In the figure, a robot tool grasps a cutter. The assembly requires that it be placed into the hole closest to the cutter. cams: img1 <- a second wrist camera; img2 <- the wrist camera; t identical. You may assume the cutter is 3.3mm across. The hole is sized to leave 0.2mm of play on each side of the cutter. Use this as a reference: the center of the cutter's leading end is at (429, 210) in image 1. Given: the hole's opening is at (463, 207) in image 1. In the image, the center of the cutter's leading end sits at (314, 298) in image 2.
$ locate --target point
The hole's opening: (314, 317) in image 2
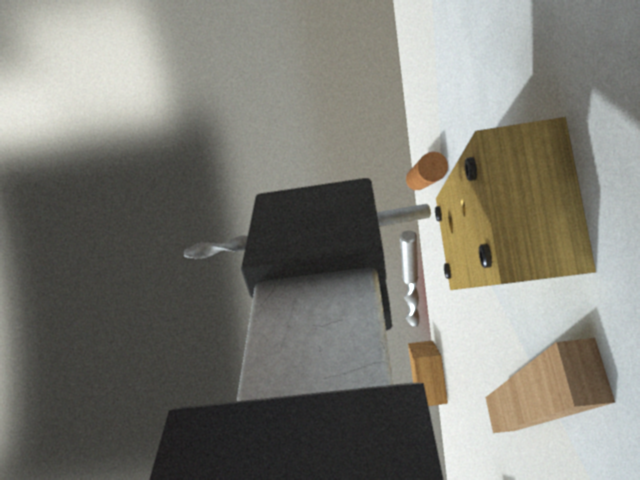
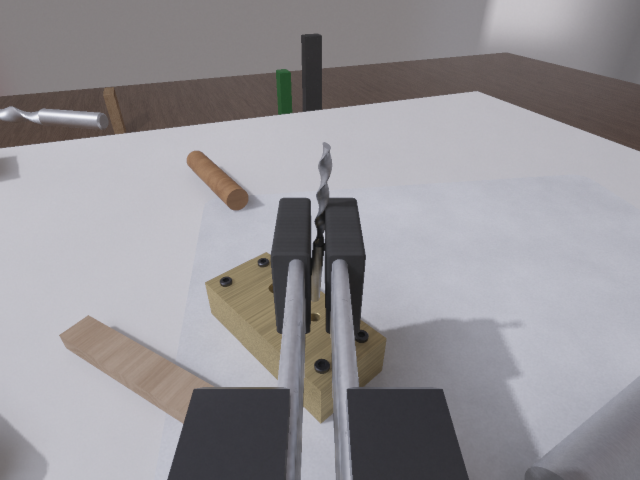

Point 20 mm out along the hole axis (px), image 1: (371, 220)
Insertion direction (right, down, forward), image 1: [0.99, -0.14, -0.09]
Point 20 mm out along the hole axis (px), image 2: (314, 268)
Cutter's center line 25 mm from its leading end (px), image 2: (319, 240)
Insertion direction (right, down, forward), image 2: [0.00, 0.81, 0.58]
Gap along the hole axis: 7.2 mm
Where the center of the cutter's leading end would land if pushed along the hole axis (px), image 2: (314, 314)
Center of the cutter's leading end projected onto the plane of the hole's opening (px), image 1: (462, 205)

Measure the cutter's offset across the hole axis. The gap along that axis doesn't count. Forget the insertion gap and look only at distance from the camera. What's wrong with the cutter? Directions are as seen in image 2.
Too far from the camera.

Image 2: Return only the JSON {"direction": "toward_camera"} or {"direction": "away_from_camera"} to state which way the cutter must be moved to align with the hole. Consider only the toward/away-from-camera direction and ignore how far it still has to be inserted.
{"direction": "toward_camera"}

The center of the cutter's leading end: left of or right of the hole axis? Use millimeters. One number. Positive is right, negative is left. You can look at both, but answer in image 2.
-0.1

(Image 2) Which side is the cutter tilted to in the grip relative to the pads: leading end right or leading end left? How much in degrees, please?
3.3° left

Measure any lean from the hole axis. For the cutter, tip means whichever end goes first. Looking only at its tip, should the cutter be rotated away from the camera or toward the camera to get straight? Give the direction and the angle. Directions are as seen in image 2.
Toward the camera, 8.5°

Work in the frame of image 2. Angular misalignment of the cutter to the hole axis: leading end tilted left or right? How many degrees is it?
3.2° left

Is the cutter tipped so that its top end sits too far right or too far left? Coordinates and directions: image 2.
right
